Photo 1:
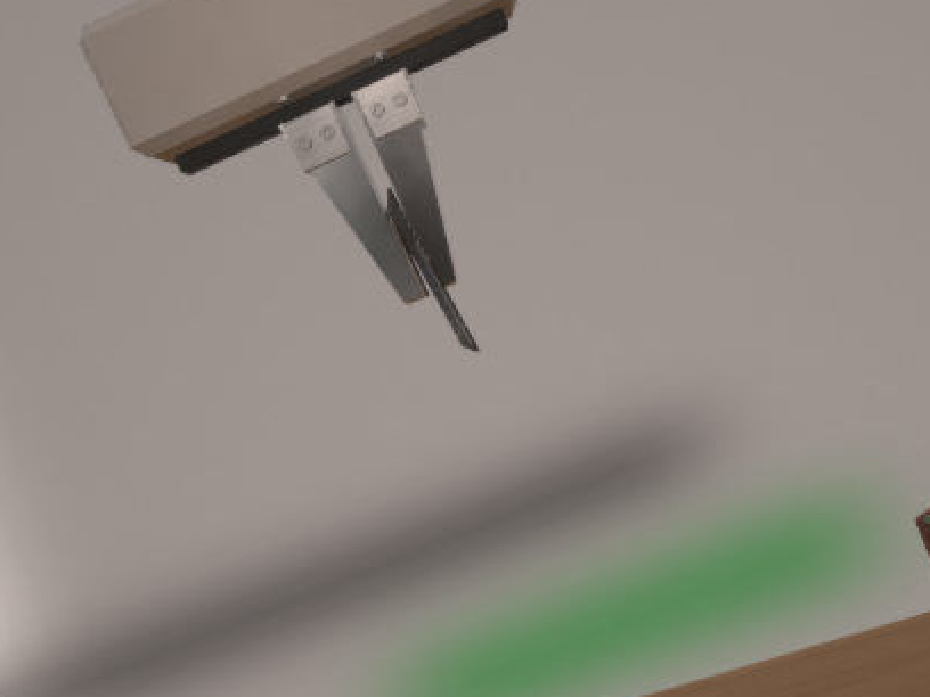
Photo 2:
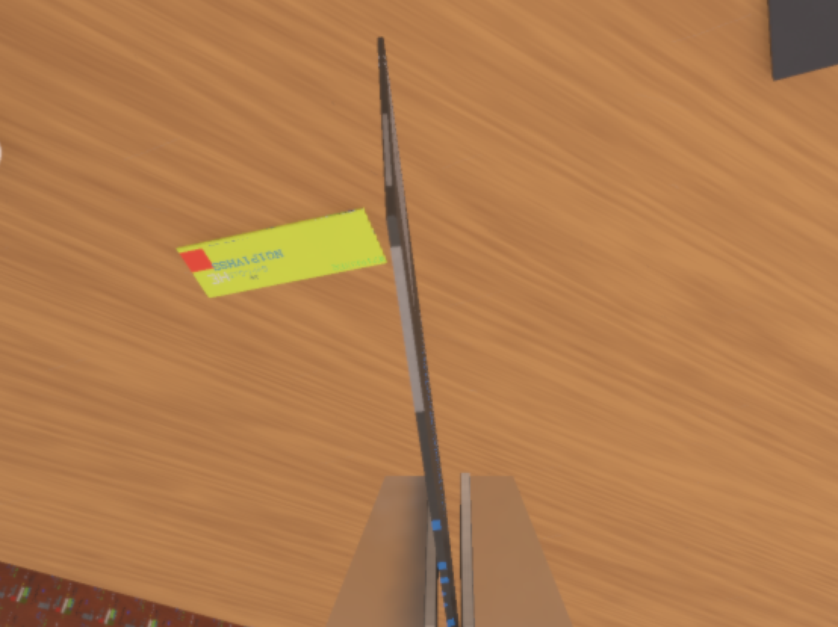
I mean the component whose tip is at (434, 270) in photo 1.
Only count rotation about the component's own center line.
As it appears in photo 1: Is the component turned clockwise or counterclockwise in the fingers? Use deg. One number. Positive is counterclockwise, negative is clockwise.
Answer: 5

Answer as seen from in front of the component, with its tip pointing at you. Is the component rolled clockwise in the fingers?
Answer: no

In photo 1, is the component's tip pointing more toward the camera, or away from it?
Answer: toward

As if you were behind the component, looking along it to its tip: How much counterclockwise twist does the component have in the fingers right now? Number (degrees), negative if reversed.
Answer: -5
